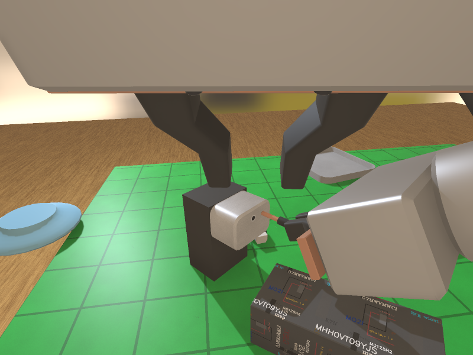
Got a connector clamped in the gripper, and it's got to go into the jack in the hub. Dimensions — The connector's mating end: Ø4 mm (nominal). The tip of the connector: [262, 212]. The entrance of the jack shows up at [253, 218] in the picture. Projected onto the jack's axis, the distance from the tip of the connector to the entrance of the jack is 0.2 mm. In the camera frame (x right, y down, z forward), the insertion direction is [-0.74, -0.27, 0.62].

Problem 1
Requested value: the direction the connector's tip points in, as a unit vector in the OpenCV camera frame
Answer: [-0.76, -0.28, 0.59]
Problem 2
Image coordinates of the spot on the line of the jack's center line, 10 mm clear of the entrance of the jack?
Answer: [262, 222]
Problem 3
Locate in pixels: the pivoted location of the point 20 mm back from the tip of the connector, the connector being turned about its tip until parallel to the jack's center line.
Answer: [280, 220]
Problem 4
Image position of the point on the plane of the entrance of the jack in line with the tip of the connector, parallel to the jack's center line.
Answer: [261, 212]
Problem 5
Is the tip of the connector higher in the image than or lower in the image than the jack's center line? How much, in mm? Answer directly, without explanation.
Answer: Higher, 7 mm
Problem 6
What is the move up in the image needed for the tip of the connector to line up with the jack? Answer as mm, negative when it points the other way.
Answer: -7
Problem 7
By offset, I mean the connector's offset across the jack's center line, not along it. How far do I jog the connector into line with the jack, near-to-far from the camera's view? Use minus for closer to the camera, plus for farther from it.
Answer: -9 mm
